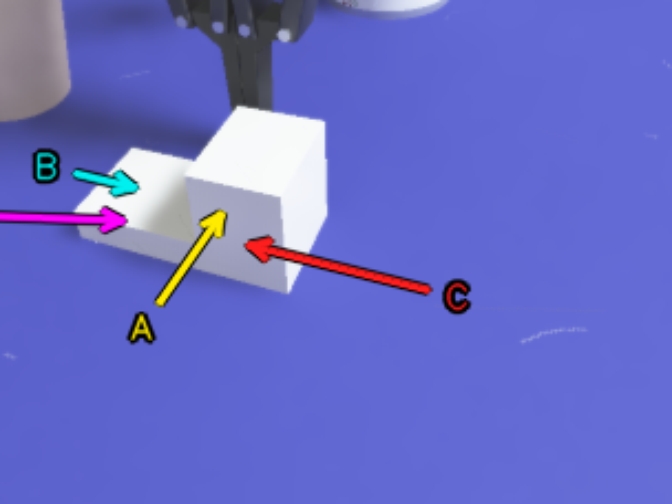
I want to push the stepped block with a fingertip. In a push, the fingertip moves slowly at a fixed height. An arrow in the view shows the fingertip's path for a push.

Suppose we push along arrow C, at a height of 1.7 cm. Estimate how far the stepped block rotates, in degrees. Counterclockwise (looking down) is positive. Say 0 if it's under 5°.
-11

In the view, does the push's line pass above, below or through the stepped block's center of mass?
Below it

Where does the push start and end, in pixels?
From [427, 289] to [250, 245]
